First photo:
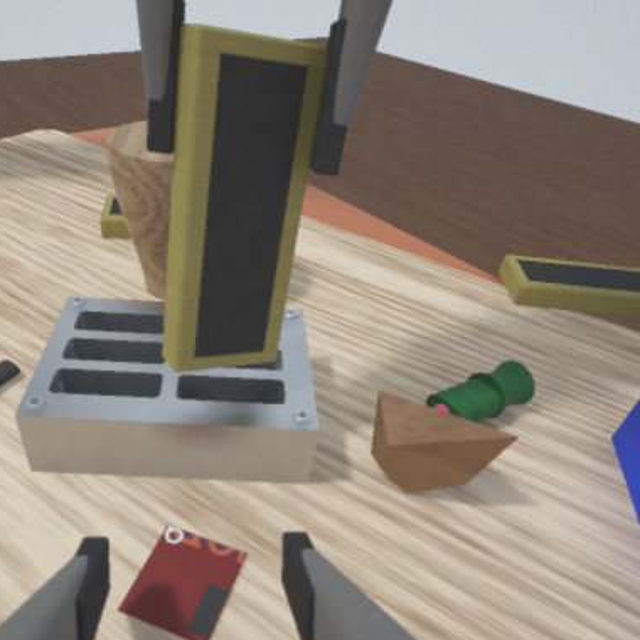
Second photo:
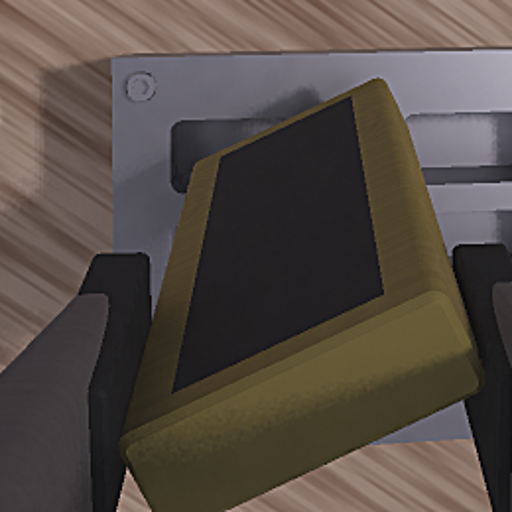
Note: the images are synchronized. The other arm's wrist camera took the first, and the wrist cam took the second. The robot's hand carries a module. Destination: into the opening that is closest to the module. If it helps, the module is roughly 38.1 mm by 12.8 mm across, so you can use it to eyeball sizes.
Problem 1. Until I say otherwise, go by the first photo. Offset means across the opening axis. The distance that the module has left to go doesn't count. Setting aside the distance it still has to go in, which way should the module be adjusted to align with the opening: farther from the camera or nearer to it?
Farther
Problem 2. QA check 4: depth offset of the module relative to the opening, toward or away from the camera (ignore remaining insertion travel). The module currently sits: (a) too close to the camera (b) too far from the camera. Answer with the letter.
a
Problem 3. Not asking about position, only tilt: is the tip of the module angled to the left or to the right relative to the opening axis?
Left
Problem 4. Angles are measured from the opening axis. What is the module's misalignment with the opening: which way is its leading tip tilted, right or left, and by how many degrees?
Left, 3 degrees
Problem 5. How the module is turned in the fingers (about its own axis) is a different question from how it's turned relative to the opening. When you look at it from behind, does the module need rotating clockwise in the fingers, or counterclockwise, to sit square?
clockwise
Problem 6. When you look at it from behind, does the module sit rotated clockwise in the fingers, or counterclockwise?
counterclockwise
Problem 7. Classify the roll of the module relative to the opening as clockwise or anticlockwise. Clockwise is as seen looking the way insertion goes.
Anticlockwise
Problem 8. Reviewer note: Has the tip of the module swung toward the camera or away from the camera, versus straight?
The tip has swung 11° toward the camera.
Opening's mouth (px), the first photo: (231, 389)
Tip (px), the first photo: (220, 359)
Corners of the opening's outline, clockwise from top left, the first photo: (178, 374), (284, 379), (286, 405), (175, 399)
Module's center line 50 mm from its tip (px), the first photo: (237, 207)
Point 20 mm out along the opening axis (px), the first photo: (234, 344)
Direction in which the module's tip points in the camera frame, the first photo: [-0.12, 0.85, 0.52]
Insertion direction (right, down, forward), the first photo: [-0.06, 0.74, 0.68]
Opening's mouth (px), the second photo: (274, 154)
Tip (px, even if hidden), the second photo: (301, 149)
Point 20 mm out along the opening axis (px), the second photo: (278, 166)
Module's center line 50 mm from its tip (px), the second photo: (302, 258)
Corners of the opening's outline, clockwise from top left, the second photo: (169, 120), (375, 114), (376, 187), (170, 194)
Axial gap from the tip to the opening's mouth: 15.0 mm
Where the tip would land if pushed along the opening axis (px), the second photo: (296, 141)
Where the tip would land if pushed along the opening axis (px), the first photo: (218, 393)
